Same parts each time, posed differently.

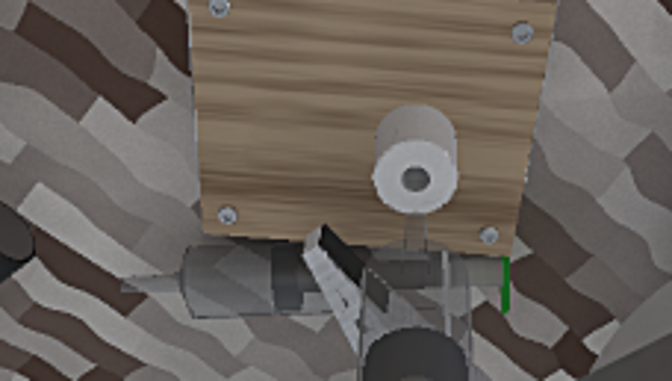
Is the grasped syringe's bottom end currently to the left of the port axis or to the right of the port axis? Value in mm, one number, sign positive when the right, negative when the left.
0.0
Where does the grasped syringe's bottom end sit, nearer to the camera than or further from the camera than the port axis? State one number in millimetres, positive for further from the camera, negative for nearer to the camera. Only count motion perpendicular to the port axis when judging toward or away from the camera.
0.0

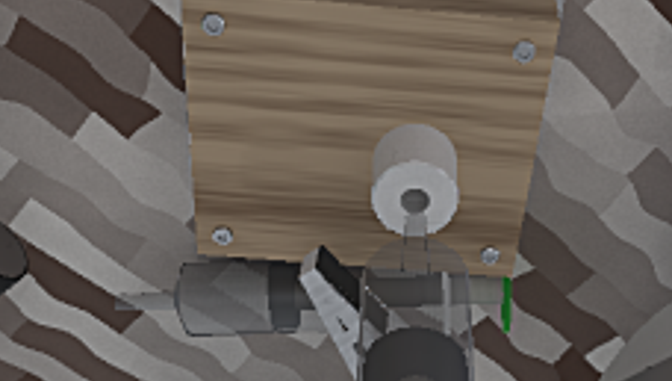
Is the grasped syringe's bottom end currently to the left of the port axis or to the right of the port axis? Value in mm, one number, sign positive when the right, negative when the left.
0.1
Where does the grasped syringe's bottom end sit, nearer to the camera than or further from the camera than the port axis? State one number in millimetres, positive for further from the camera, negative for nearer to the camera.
0.1

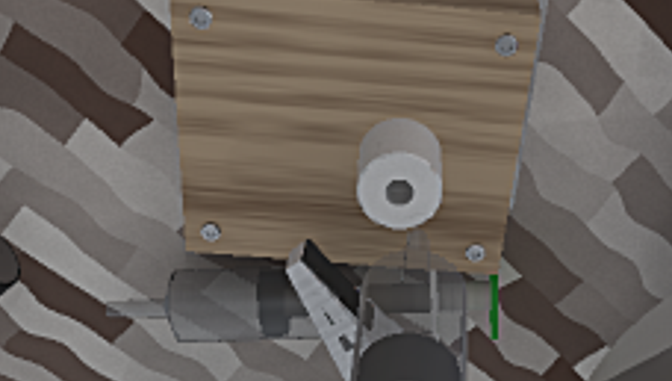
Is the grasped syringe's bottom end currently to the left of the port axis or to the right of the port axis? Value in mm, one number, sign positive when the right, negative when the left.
3.4
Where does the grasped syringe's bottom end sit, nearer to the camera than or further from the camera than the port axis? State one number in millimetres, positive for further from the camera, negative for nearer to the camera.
4.0
